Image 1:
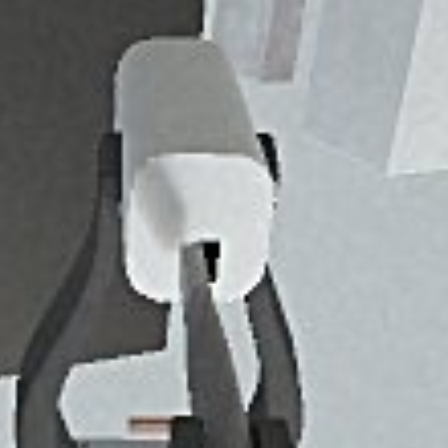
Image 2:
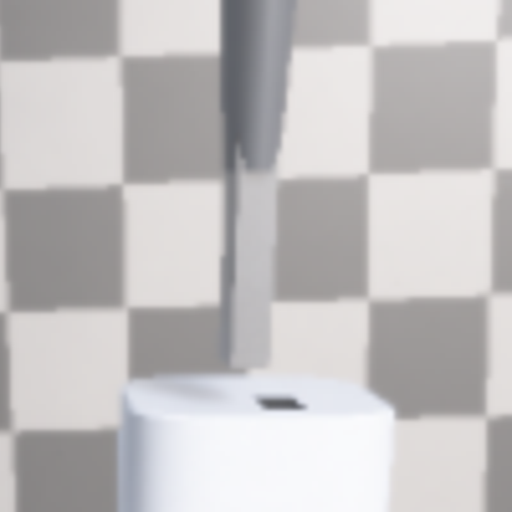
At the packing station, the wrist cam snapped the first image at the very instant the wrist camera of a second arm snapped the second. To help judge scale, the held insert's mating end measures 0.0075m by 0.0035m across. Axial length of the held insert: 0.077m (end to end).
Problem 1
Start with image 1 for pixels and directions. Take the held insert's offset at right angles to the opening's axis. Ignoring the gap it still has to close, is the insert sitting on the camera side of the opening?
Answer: Yes
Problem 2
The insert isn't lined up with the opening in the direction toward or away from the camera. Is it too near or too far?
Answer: Too near
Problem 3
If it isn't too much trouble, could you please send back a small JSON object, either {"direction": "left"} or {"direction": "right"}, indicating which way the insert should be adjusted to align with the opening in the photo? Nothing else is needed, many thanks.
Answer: {"direction": "right"}
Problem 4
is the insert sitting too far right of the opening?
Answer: no
